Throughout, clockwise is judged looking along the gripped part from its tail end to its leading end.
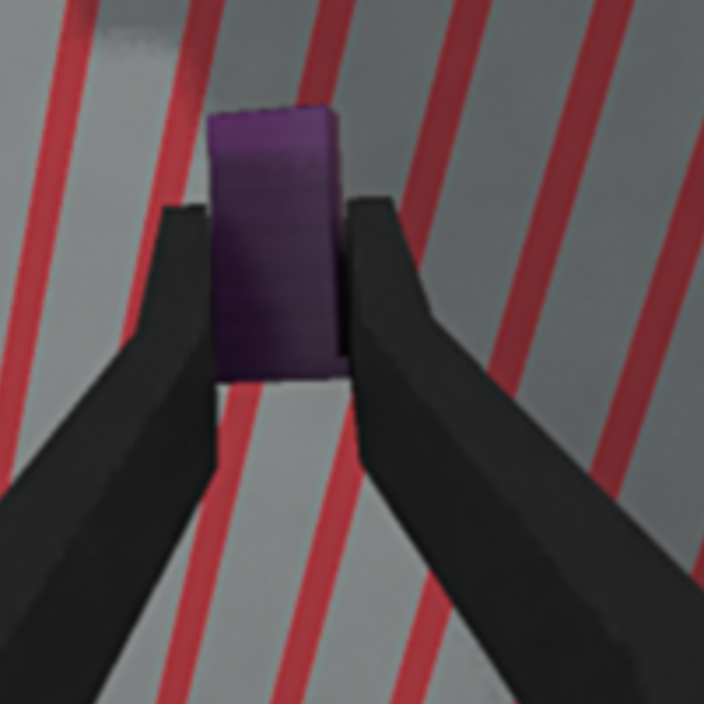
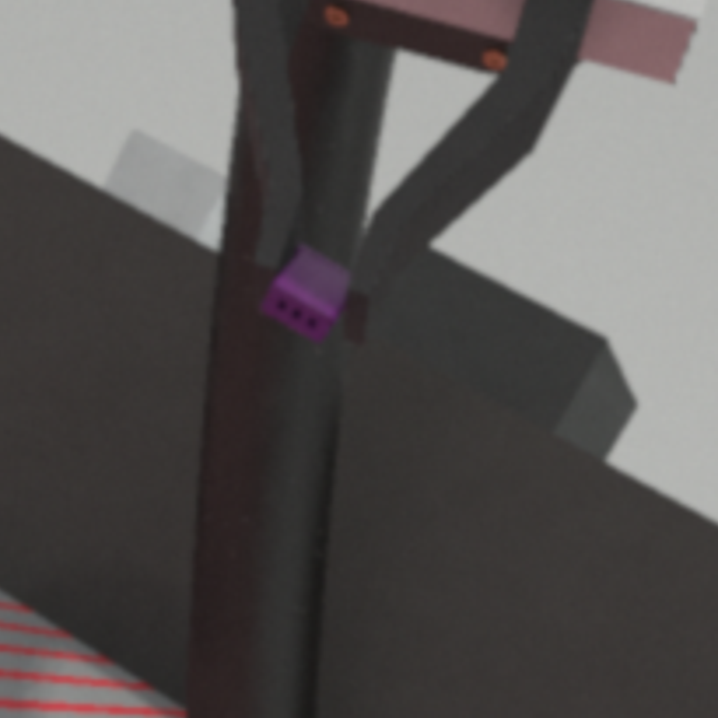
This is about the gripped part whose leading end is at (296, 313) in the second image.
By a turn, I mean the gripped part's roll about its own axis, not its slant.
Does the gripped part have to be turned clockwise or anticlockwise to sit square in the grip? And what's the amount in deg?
Clockwise, 15 degrees

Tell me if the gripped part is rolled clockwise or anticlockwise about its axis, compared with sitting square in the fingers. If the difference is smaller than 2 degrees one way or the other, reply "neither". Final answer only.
Anticlockwise
